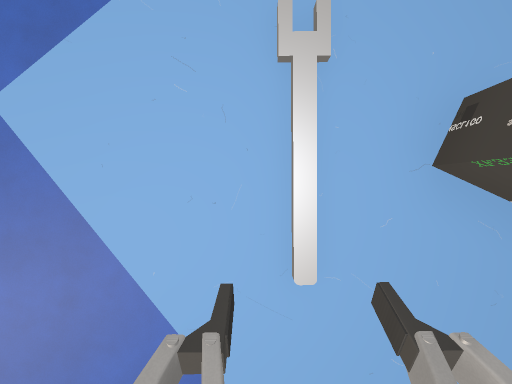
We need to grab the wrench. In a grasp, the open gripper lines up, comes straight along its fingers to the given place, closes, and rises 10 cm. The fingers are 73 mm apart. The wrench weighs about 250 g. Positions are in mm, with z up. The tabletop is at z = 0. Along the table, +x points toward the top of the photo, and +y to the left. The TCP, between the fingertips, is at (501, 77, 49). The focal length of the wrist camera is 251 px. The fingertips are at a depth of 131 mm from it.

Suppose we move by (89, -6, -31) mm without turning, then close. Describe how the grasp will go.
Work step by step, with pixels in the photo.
Open fingertips: (247, 134) and (362, 133)
Their height above the table: 18 mm
Way in: clear.
Between the pads: nothing. They close 6 mm short of it.
Answer: The fingers miss it, and close on air.
